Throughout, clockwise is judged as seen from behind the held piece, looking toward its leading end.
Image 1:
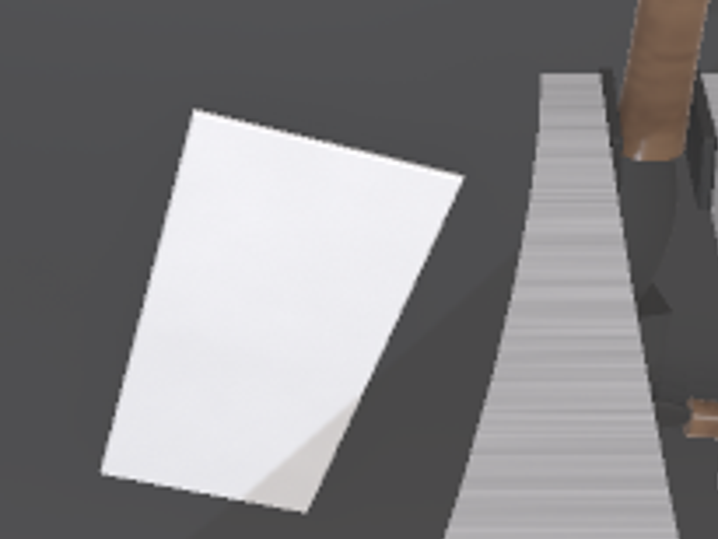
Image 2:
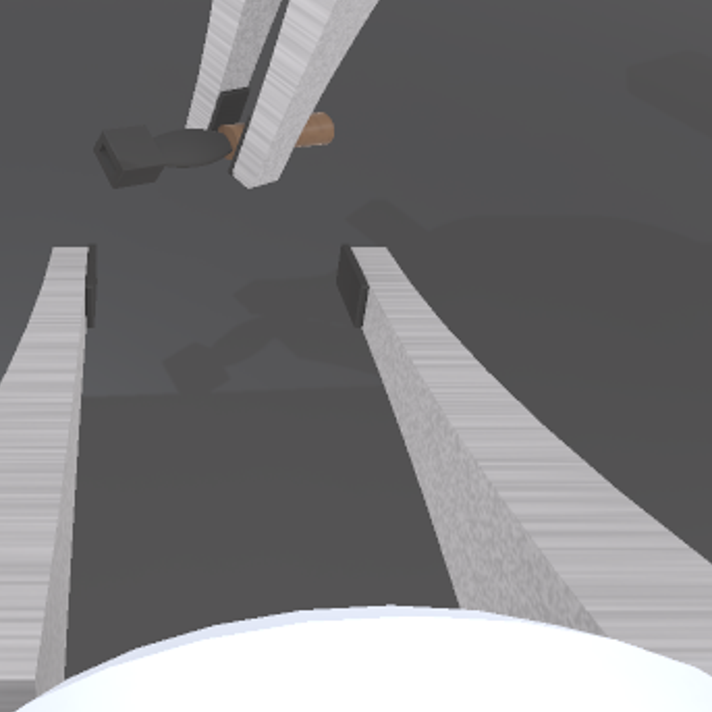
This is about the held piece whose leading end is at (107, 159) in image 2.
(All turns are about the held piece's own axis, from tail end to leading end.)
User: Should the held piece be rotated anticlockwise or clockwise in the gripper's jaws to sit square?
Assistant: Clockwise
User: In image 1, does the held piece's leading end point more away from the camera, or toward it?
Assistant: Away
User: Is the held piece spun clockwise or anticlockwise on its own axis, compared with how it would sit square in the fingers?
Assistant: Anticlockwise
